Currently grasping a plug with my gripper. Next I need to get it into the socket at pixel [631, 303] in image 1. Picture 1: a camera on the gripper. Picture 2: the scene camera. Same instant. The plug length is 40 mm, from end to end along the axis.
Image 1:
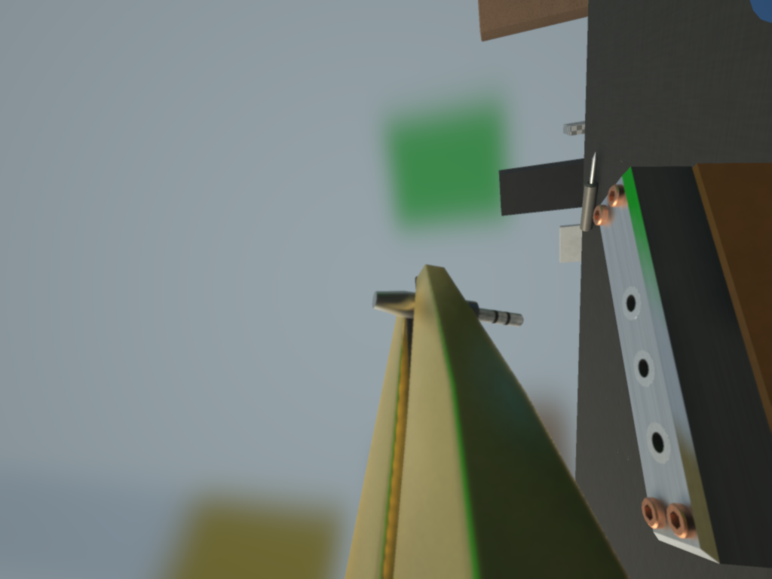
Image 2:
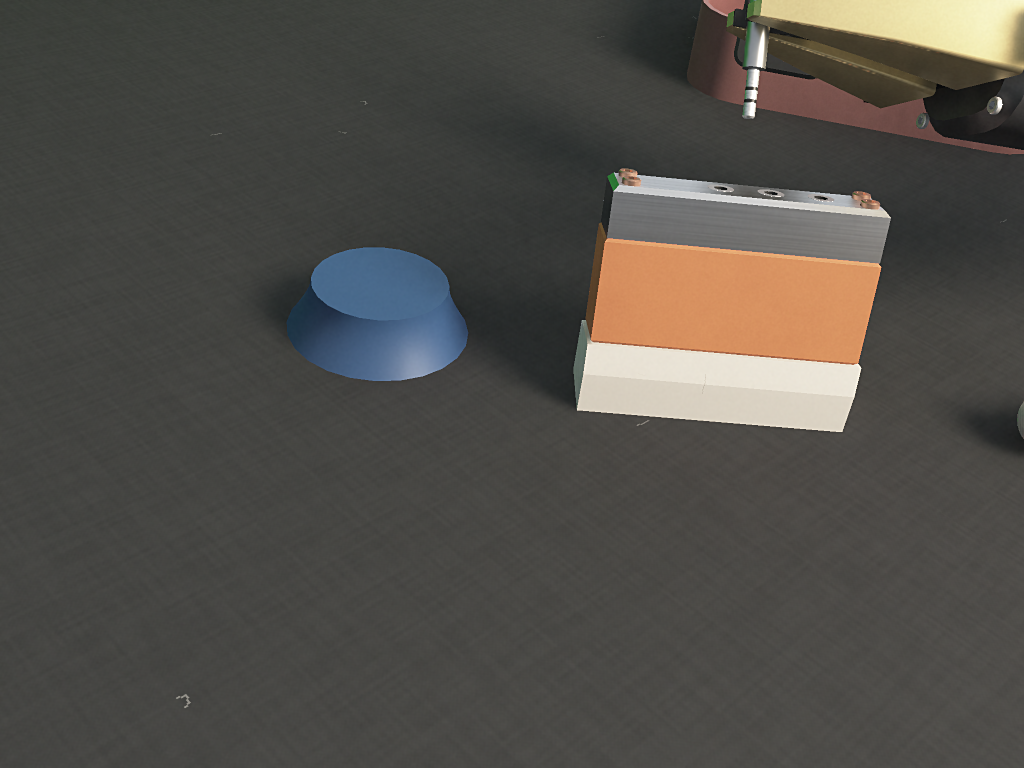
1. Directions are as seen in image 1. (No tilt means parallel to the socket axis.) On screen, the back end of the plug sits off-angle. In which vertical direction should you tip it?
Down

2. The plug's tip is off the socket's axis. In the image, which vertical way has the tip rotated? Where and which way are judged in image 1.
Down

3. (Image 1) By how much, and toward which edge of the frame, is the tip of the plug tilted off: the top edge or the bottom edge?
6° toward the bottom edge

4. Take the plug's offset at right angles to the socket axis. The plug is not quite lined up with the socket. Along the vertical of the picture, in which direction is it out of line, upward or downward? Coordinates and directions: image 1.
Downward

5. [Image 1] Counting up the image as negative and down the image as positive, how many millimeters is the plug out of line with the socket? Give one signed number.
+5 mm

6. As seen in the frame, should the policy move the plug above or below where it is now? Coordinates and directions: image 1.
Above

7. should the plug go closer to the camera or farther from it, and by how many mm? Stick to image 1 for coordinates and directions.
closer to the camera, 9 mm

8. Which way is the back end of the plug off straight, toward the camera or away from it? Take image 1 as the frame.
Toward the camera, by 20°.

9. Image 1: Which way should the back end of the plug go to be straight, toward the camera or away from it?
Away from the camera, by 20°.

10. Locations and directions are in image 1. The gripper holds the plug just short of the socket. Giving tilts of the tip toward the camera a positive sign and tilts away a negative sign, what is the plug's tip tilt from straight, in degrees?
-20°
